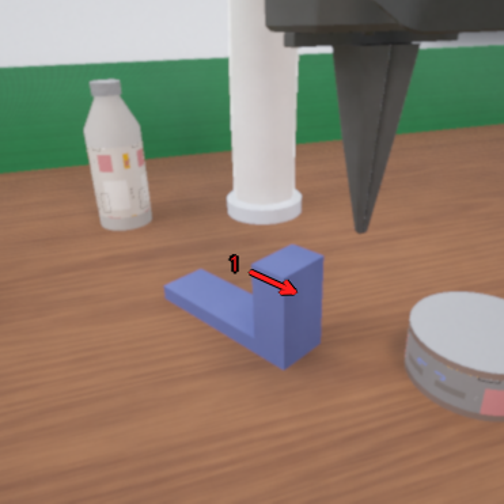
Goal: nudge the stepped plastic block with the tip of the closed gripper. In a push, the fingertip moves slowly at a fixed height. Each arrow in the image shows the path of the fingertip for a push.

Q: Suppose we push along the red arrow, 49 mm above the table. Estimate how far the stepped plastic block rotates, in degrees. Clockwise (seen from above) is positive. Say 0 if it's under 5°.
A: 0
